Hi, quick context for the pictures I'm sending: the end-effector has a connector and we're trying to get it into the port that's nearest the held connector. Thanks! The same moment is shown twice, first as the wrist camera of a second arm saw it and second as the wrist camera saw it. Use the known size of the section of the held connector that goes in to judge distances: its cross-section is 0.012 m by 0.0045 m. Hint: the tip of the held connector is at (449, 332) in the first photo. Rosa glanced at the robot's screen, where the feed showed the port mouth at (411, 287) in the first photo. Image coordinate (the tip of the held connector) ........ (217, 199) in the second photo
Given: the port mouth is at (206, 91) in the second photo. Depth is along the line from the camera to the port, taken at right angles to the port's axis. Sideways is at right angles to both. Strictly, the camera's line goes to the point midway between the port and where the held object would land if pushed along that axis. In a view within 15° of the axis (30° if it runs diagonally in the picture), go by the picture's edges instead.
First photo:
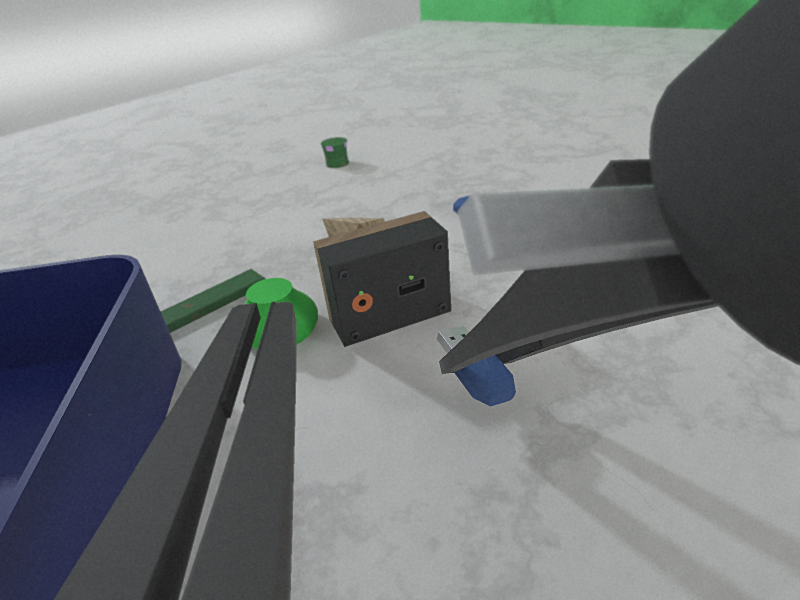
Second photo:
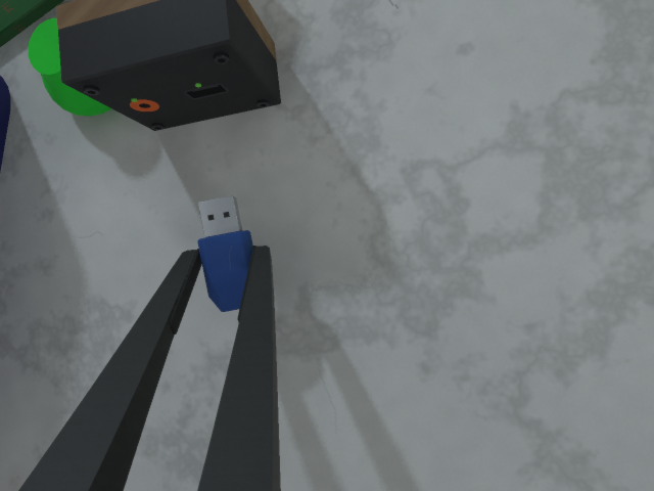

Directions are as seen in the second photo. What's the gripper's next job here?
Tilt the connector's back end 5.3° left and 5.3° closer to the camera, pivoting on its tip. Twist it 11.2° counterclockwise, as seen from its back end. Then guide it straight in.
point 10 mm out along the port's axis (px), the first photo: (421, 298)
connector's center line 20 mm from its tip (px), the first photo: (476, 365)
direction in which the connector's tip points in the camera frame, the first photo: [-0.43, -0.58, 0.69]
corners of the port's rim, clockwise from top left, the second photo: (185, 92), (219, 84), (226, 91), (193, 98)
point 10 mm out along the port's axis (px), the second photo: (209, 119)
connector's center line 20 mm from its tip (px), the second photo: (228, 257)
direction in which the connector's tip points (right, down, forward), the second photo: [-0.18, -0.98, -0.04]
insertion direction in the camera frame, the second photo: [-0.12, -0.99, 0.07]
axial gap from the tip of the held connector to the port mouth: 37.8 mm
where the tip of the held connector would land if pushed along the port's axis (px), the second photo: (206, 91)
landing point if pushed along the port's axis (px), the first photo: (411, 287)
